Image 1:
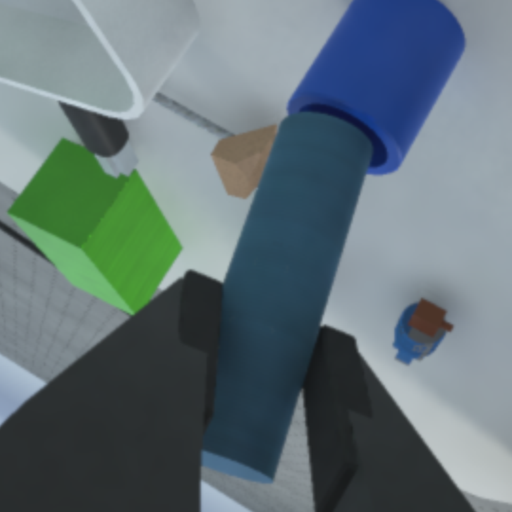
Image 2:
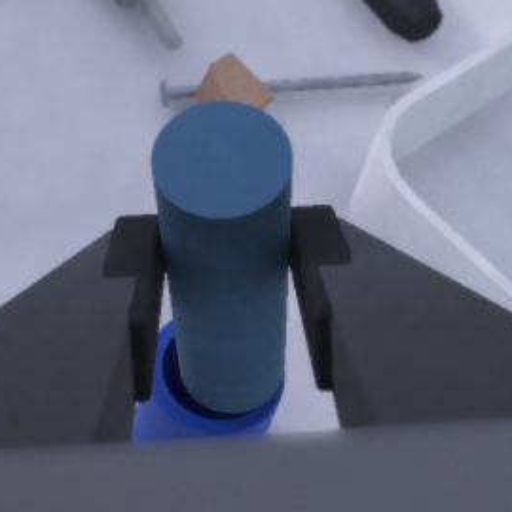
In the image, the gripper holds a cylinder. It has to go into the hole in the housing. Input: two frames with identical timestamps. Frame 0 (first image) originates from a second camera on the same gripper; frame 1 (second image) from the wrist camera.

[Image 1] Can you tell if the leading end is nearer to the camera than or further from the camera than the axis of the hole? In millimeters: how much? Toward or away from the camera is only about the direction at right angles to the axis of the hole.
Nearer, 0.3 mm
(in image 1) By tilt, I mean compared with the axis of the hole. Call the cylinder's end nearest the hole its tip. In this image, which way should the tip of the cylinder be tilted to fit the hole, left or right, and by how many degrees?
Right, 11.3 degrees
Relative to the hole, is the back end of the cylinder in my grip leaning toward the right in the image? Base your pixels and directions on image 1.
Yes
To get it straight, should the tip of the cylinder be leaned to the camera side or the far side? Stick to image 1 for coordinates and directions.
Lean it 3.6° to the camera side.
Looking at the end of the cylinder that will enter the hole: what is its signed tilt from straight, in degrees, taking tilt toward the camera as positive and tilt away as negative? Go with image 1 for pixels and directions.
-3.6°
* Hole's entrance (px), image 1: (342, 136)
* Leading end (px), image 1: (325, 140)
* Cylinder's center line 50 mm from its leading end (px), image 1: (235, 413)
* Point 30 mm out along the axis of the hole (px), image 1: (258, 277)
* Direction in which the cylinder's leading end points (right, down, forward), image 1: [0.30, -0.86, 0.42]
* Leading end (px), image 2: (232, 361)
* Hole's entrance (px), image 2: (216, 368)
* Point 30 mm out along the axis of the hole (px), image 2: (248, 263)
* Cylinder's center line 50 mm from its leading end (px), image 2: (223, 192)
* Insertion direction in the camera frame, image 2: [-0.17, 0.70, 0.69]
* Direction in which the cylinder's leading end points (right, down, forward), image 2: [0.01, 0.64, 0.76]
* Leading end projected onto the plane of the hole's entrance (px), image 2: (230, 368)
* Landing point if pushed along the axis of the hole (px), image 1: (331, 129)
